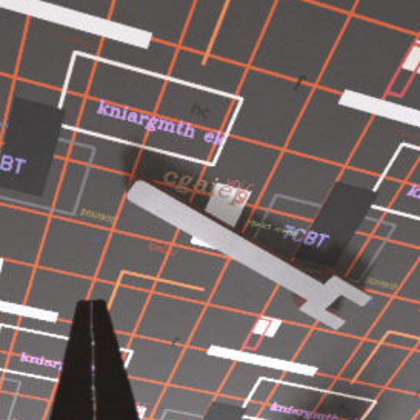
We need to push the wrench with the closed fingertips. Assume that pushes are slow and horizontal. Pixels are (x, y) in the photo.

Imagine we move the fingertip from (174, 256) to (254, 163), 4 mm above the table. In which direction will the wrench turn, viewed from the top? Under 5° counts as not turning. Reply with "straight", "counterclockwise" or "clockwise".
clockwise
